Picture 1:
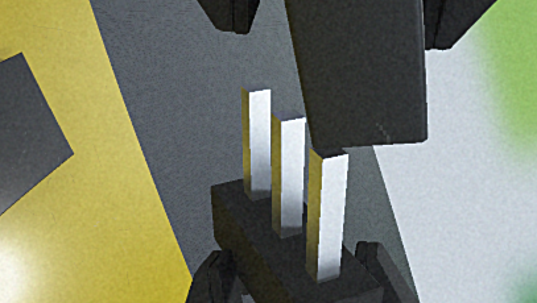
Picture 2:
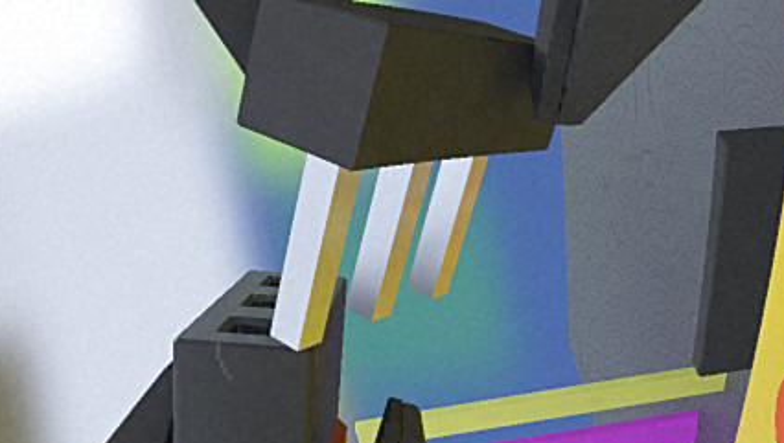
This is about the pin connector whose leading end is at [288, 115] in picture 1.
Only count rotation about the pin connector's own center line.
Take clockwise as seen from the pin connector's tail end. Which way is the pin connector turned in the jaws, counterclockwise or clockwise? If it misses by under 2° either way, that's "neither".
Clockwise

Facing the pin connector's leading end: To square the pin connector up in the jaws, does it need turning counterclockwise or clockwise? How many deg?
Clockwise, 33°

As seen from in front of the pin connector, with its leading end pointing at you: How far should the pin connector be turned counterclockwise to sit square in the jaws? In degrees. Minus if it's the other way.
-33

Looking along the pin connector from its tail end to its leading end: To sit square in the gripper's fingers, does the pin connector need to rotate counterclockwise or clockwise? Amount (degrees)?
Counterclockwise, 33°
